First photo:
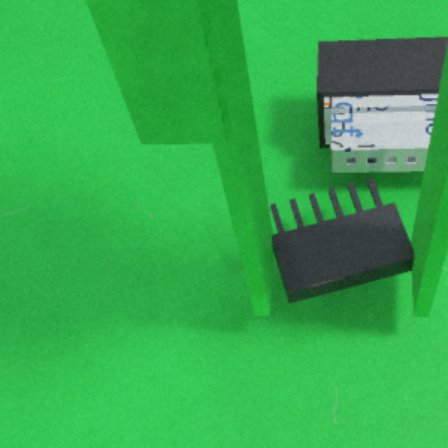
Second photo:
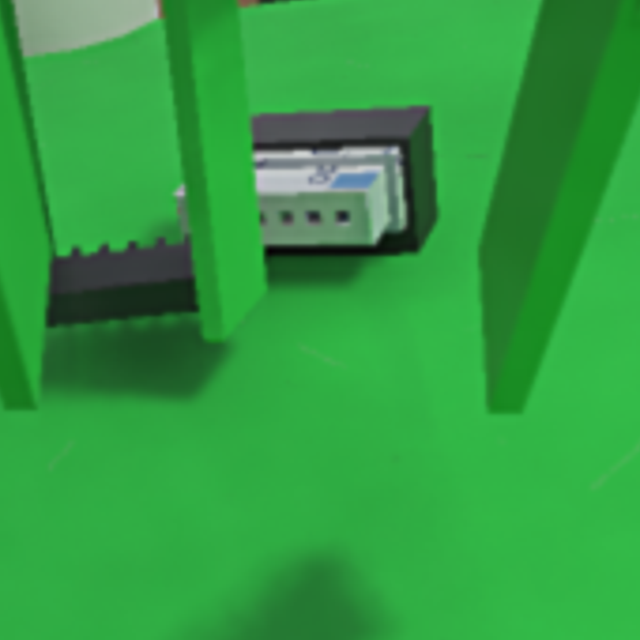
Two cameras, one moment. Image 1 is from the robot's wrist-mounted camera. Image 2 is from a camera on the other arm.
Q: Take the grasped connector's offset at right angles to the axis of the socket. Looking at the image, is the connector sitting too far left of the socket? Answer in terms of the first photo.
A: Yes

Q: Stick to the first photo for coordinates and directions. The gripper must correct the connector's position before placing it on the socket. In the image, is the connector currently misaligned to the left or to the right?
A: To the left

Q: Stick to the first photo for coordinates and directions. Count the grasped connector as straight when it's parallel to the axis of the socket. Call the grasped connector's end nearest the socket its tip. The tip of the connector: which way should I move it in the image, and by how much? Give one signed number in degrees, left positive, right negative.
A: -17°

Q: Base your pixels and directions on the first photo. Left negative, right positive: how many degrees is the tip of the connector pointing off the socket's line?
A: -17°
